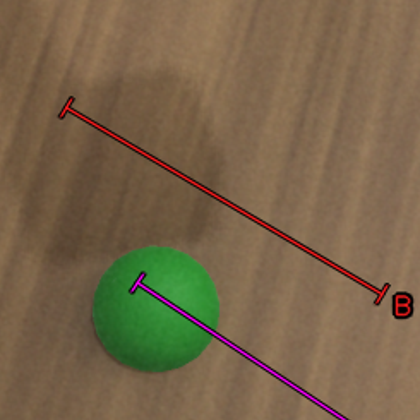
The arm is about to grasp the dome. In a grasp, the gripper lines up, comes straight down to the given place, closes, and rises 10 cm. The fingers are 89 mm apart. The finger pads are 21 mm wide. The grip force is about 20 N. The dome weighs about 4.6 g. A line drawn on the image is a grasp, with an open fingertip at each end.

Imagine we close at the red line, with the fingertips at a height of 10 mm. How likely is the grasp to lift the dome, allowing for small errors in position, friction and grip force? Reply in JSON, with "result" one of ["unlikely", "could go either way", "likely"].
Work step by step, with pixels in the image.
Open fingertips: [66, 107] and [382, 294]
Way in: clear.
Between the pads: nothing. They close 7 mm to the side of it.
Answer: {"result": "unlikely"}
